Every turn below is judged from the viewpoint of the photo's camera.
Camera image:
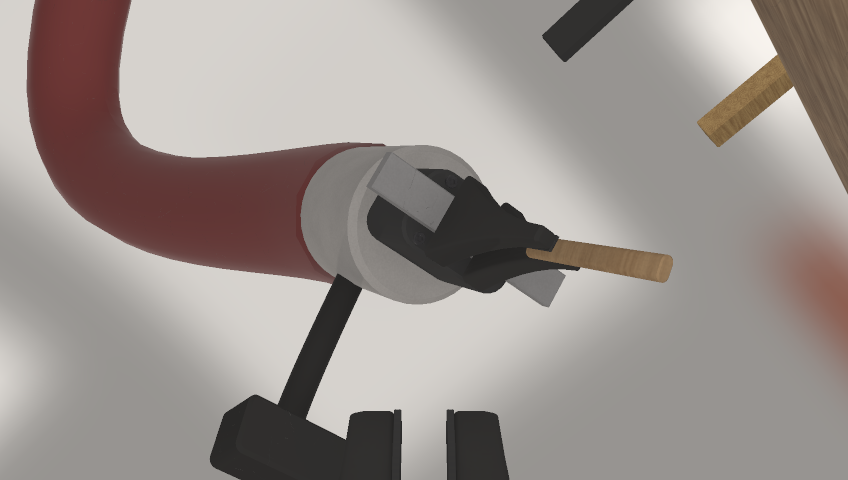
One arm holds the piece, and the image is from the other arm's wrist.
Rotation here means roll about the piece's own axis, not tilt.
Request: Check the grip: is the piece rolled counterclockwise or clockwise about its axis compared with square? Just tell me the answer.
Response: counterclockwise
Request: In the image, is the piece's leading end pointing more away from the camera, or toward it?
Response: toward
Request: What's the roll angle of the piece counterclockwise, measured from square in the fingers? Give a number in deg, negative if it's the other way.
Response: 11
